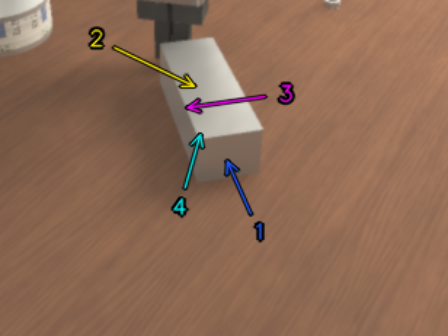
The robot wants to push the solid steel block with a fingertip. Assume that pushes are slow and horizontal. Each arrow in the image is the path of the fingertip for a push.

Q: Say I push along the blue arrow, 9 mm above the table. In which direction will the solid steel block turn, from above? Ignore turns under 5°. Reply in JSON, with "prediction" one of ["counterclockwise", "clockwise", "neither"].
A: {"prediction": "neither"}
